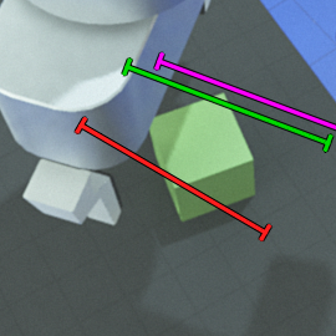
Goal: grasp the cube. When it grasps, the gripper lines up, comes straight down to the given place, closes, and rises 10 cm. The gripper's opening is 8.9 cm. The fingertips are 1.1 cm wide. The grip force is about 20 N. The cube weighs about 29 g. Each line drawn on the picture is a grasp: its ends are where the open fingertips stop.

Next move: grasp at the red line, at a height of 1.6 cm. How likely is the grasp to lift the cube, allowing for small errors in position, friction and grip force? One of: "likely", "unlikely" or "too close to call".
unlikely
